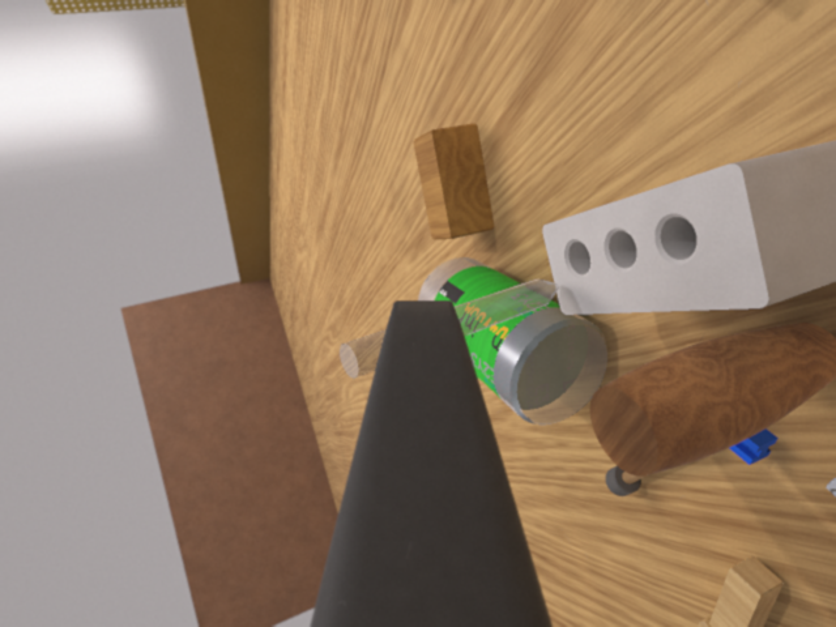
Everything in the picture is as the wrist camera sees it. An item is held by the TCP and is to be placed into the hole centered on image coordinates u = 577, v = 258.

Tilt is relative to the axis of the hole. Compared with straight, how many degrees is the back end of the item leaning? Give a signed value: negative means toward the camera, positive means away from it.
-15°

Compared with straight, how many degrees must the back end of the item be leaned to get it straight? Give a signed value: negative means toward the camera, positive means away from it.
+15°

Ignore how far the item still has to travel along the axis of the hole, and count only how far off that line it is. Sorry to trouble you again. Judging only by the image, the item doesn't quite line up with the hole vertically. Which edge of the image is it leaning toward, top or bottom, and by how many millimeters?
Bottom, 7 mm

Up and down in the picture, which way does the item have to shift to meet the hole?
Up

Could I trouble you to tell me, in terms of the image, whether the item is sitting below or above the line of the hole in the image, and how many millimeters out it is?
Below, 7 mm

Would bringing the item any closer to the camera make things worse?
No

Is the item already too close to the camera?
No

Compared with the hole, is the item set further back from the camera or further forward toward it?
Further back
